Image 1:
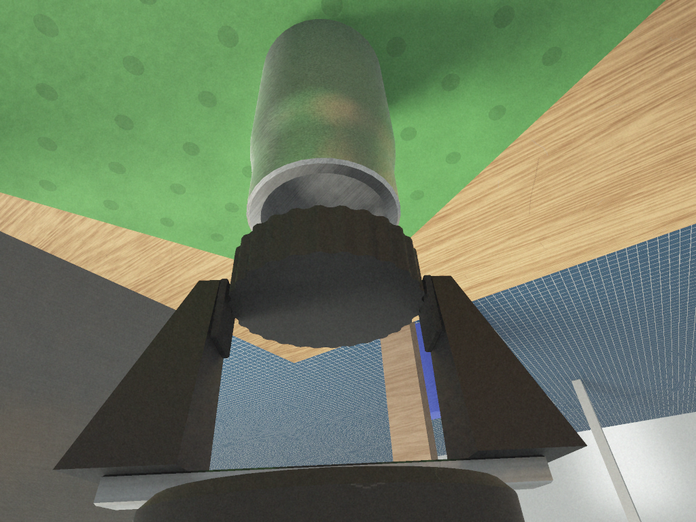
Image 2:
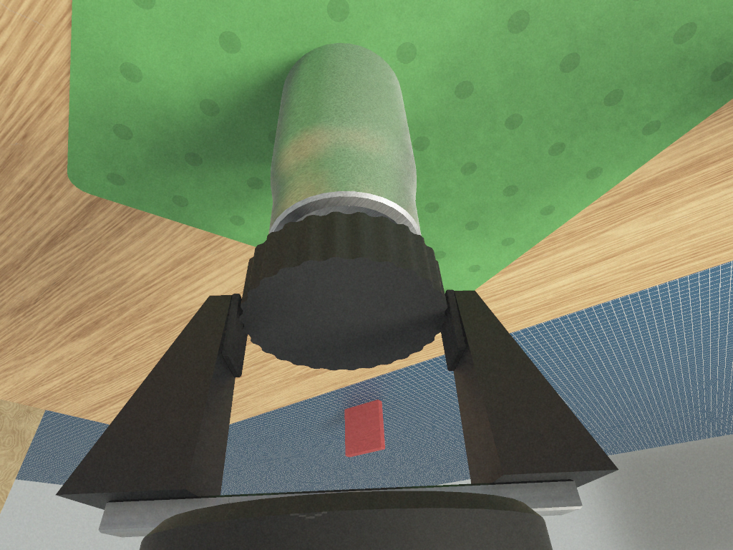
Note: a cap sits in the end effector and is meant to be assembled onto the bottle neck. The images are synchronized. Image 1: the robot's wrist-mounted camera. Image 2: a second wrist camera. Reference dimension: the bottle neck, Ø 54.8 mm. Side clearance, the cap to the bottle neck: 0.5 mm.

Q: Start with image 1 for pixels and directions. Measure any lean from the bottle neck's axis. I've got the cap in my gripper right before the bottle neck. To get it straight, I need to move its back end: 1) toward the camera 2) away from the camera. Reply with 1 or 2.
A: 1

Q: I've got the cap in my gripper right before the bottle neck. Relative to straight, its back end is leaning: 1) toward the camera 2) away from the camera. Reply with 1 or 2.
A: 2

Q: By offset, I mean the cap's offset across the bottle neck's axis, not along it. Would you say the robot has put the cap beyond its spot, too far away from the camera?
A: Yes
